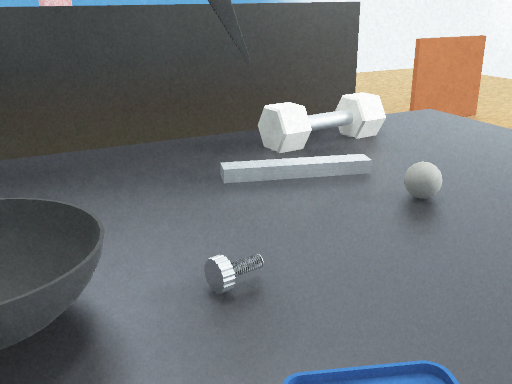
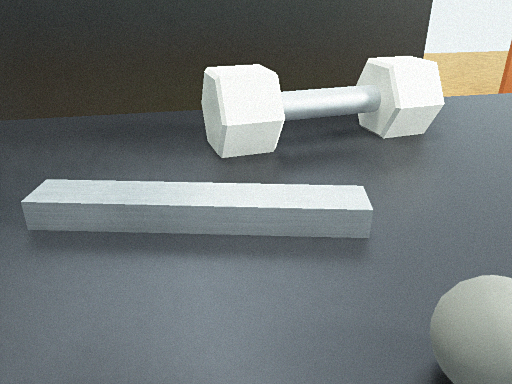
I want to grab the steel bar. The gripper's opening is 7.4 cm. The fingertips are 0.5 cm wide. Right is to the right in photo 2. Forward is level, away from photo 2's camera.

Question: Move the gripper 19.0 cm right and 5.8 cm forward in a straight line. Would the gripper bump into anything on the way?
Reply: No.
